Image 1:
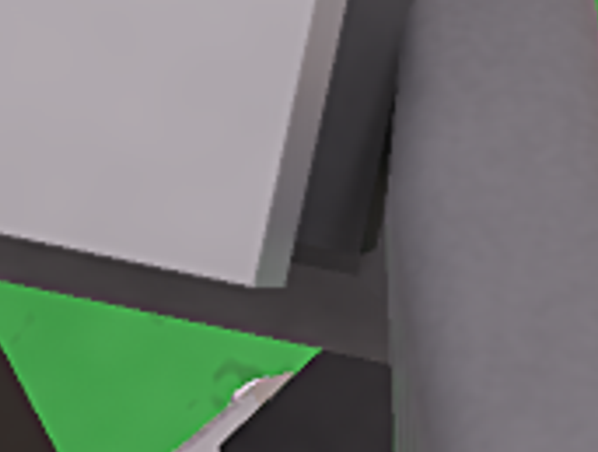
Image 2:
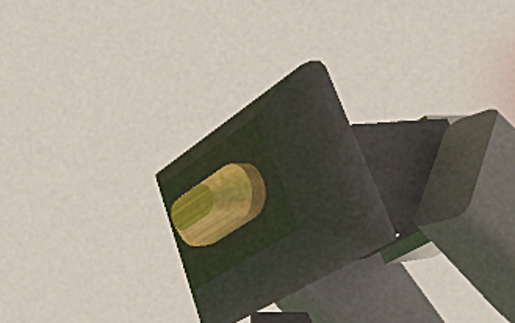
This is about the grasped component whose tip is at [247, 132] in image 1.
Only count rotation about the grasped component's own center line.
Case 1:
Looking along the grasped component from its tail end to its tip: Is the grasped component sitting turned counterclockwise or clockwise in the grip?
Clockwise

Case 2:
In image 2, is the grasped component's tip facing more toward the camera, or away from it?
Toward

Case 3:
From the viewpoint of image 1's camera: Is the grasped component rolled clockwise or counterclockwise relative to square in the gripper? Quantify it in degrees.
11 deg clockwise

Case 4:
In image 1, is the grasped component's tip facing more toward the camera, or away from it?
Away

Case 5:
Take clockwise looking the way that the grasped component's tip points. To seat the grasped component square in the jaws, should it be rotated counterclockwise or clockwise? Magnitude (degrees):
11 deg counterclockwise

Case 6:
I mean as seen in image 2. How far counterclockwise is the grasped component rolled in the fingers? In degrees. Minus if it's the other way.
11
